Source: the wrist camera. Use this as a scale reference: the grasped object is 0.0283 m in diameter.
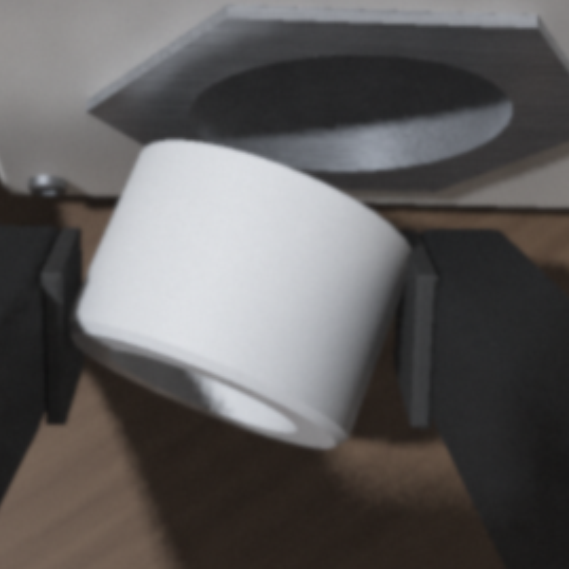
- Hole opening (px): (348, 119)
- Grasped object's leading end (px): (275, 211)
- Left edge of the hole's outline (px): (189, 120)
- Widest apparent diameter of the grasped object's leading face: 292 px
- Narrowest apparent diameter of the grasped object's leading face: 82 px
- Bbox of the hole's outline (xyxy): [189, 54, 511, 170]
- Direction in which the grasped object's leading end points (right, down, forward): [0.37, -0.89, 0.28]
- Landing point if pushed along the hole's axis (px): (275, 138)
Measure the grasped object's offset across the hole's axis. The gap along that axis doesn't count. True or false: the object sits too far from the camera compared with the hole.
True
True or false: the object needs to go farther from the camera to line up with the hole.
False
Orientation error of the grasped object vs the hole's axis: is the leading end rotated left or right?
Right
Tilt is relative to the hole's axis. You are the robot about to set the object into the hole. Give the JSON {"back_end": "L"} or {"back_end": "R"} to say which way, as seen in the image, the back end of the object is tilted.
{"back_end": "L"}
